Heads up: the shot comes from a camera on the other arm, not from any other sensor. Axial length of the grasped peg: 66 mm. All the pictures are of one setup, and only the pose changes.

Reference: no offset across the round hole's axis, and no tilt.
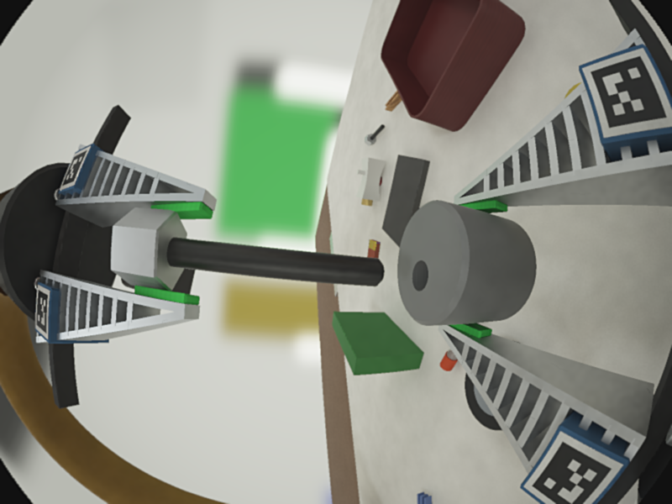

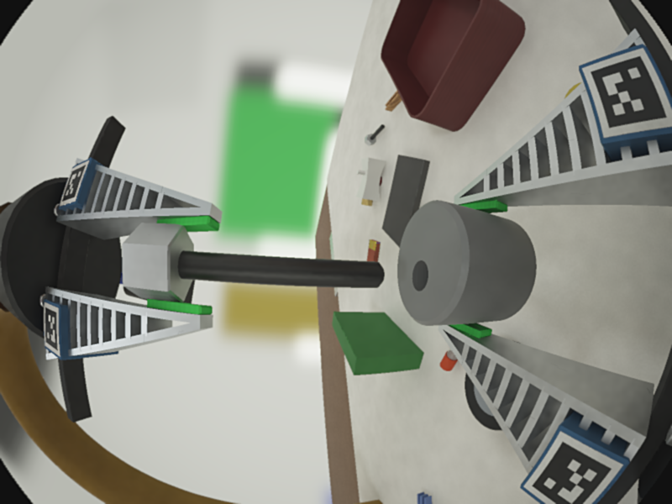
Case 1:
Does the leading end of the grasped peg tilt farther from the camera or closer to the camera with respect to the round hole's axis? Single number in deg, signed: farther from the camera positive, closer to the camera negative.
2

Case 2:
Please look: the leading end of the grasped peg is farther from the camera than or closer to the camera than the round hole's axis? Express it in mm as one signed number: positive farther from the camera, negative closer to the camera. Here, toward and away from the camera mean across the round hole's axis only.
4
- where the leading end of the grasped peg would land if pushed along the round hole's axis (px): [412, 277]
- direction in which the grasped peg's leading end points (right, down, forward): [0.97, 0.06, 0.23]
